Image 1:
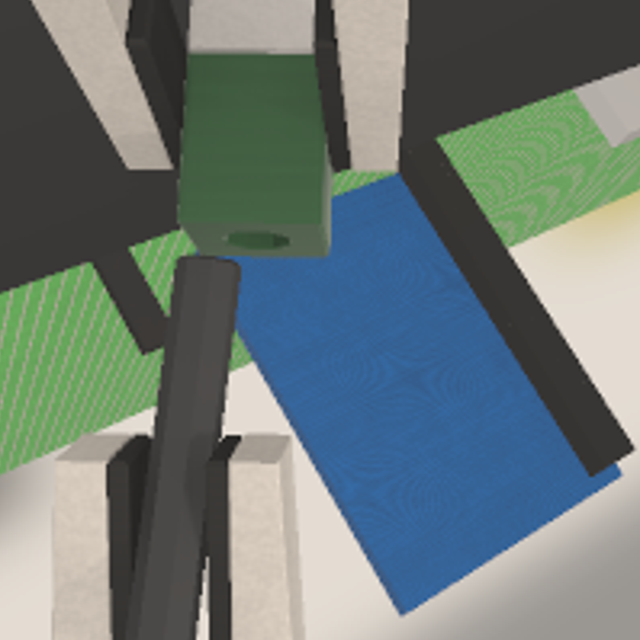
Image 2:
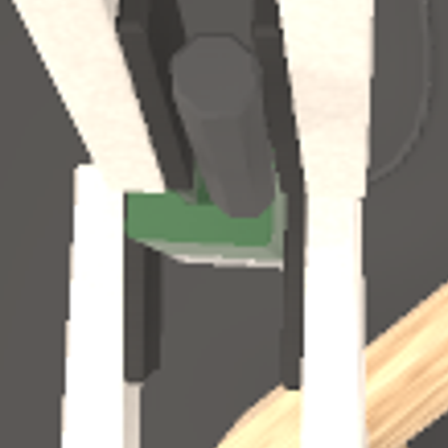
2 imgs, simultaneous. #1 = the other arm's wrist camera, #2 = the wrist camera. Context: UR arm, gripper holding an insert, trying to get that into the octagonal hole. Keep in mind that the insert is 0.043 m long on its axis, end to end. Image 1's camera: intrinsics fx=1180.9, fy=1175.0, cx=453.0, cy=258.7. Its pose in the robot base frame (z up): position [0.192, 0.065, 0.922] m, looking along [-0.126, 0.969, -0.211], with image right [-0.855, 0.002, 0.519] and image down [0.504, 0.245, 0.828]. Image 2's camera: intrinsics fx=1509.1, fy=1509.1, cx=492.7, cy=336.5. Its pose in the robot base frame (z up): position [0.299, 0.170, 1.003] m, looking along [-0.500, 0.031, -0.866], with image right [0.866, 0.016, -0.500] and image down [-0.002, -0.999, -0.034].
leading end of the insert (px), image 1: (209, 259)
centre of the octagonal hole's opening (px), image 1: (257, 240)
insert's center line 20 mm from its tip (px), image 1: (186, 442)
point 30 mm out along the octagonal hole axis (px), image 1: (244, 513)
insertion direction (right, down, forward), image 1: [0.00, -0.97, 0.25]
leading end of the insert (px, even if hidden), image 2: (243, 187)
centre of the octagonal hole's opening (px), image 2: (202, 170)
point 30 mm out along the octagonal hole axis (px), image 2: (144, 121)
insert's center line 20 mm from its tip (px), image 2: (232, 143)
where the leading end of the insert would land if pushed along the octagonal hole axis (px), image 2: (247, 190)
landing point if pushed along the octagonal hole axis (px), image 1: (211, 235)
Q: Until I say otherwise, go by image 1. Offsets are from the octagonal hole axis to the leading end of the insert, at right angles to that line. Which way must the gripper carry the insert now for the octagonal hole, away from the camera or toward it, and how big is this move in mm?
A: Away from the camera, 1.1 mm.
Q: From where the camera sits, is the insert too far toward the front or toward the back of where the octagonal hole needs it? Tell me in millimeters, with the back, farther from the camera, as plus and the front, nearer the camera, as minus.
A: -1.1 mm
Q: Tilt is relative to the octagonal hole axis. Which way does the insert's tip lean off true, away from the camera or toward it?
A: Toward
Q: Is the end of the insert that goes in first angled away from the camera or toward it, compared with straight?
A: toward
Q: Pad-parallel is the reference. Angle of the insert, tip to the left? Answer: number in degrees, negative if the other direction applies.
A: -5
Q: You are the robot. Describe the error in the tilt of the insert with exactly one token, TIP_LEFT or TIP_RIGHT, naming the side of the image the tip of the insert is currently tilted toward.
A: TIP_RIGHT
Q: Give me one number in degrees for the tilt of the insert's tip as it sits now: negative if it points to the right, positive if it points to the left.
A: -4°
